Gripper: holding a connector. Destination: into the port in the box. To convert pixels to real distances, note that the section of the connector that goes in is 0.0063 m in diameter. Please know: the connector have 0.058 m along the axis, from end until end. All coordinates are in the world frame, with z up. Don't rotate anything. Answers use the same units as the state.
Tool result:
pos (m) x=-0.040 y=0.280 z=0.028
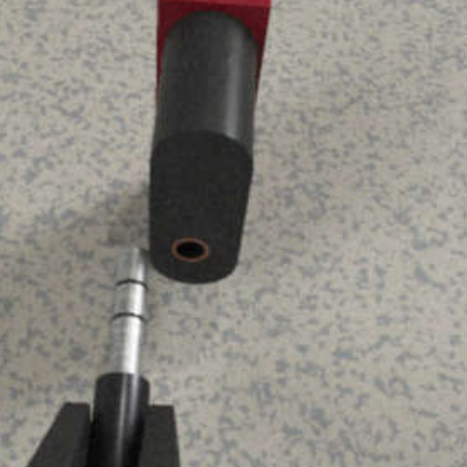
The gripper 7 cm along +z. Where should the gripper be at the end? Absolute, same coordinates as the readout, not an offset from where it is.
x=-0.040 y=0.280 z=0.098
